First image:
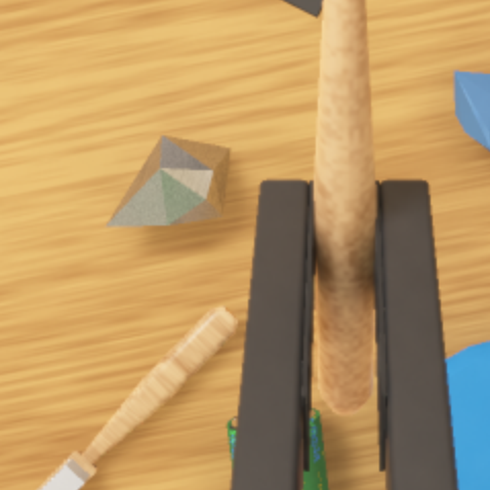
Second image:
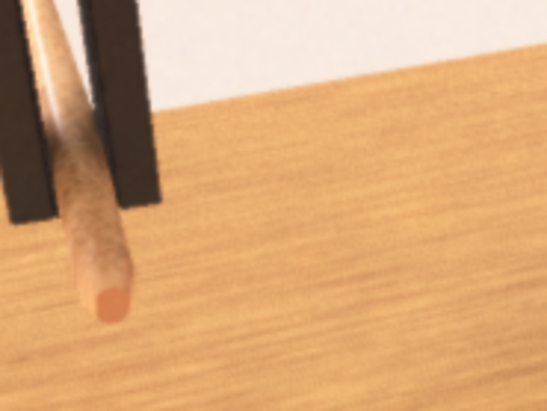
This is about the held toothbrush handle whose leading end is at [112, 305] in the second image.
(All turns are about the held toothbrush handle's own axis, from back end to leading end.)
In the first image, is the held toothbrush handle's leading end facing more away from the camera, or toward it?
Away

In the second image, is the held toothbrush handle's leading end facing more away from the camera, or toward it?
Toward

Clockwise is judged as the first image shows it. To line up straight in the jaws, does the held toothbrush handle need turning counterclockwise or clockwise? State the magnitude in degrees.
Clockwise, 5 degrees
